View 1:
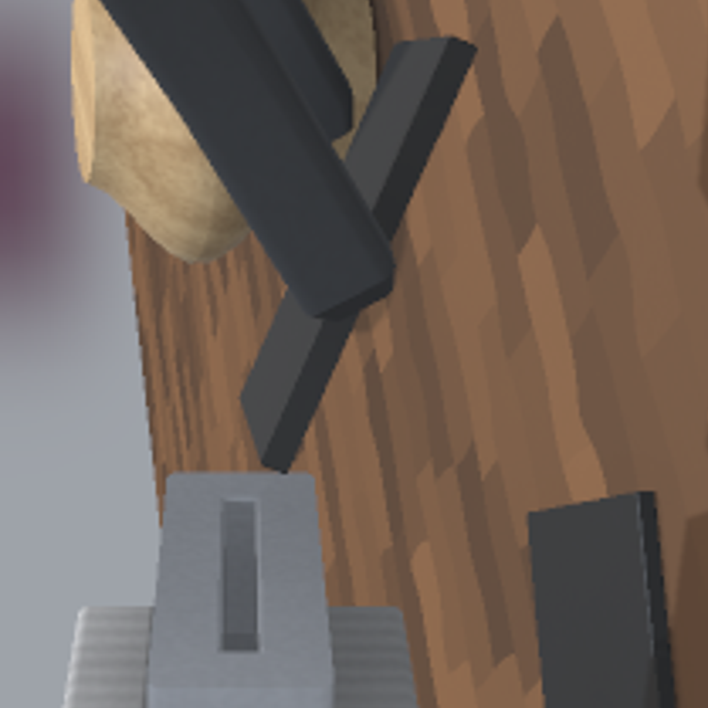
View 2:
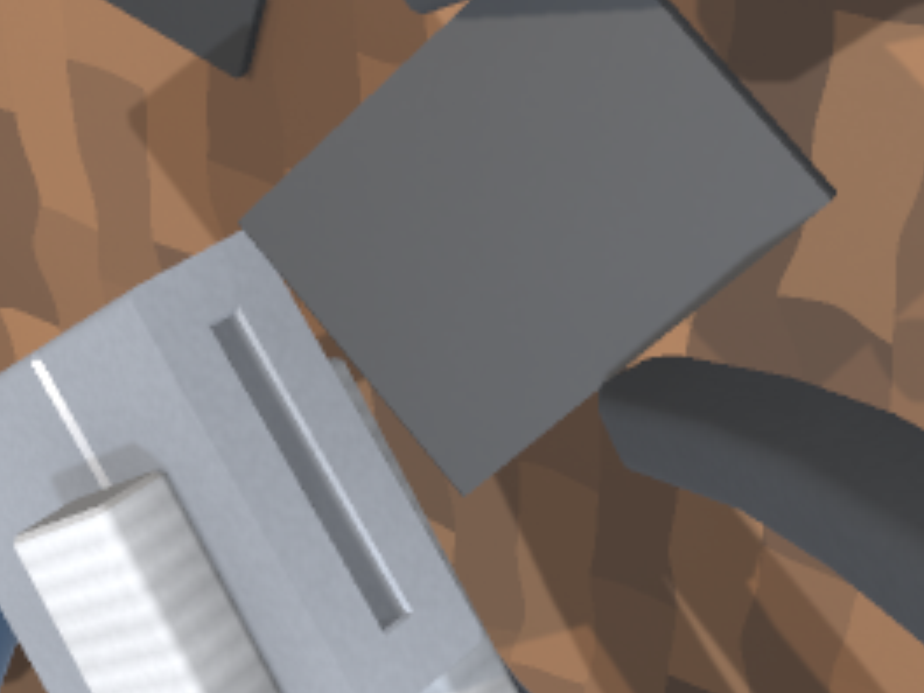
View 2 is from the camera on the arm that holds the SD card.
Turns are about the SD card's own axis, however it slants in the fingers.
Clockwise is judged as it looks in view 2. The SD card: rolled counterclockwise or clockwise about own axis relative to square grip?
clockwise
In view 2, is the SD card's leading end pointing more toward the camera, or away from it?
away
